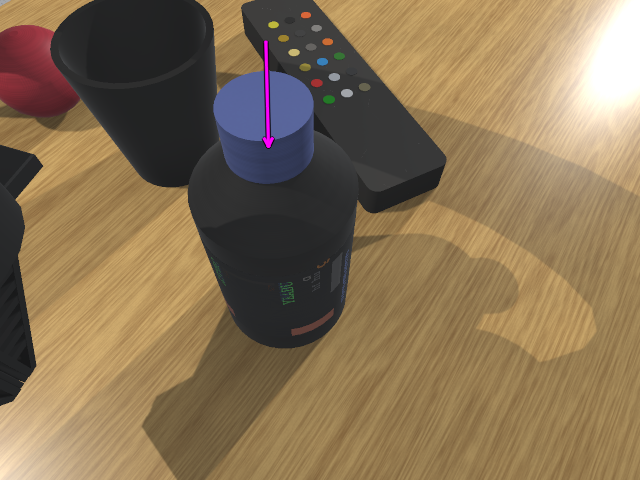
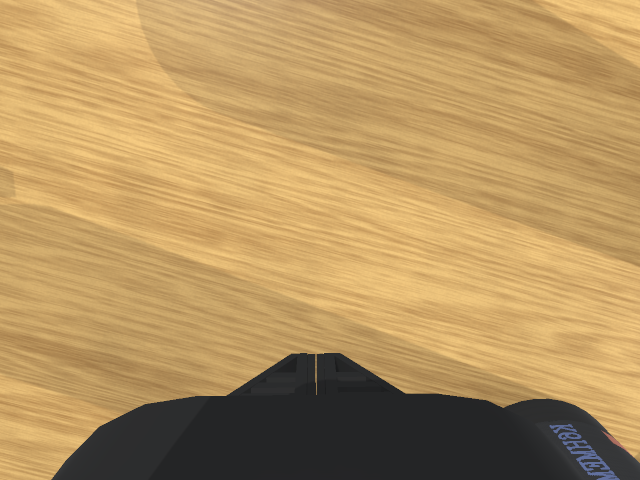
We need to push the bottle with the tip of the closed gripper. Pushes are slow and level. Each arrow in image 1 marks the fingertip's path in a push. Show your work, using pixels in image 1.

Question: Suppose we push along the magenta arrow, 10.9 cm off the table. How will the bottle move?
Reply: Center of mass: (280, 237)
Path: (265, 41) to (268, 146)
The push is 10.9 cm up, and the edge of the base is 2.9 cm past the center of mass.
Tipping takes table friction over about 0.3, and most tables have more.
Answer: It starts to tip over.
